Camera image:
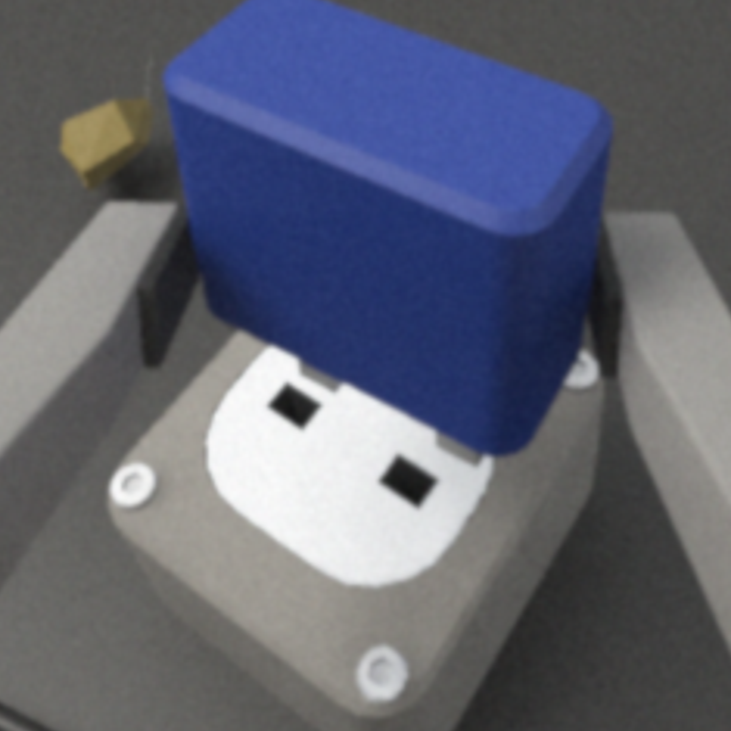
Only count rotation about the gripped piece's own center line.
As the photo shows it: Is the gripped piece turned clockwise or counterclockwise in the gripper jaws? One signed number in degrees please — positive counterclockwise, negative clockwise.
-29
